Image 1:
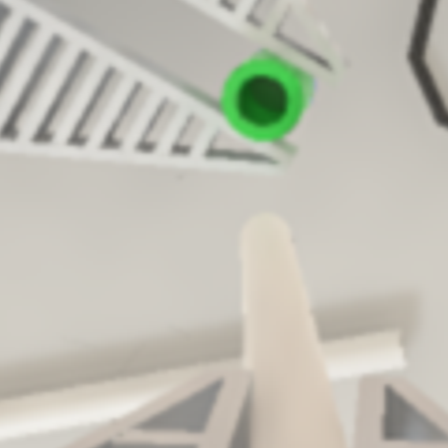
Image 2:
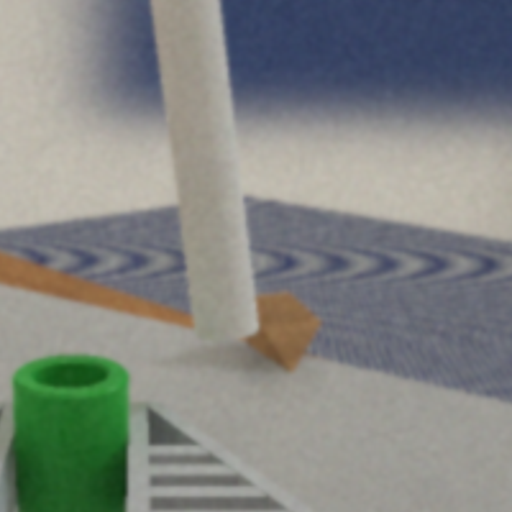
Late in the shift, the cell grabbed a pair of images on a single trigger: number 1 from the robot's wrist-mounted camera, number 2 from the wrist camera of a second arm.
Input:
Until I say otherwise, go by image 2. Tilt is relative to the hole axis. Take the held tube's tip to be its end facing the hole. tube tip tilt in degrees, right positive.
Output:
8

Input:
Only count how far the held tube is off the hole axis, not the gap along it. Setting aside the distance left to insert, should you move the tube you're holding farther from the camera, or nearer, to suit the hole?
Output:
Nearer

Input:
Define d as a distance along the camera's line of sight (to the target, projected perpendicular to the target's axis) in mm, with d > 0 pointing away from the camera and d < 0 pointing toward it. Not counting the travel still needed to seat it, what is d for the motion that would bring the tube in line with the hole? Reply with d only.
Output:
-12

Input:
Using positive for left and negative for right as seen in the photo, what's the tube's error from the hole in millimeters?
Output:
-19 mm

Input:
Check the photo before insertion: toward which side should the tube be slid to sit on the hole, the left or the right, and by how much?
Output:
The left, 19 mm

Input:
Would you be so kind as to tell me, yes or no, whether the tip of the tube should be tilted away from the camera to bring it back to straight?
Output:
Yes
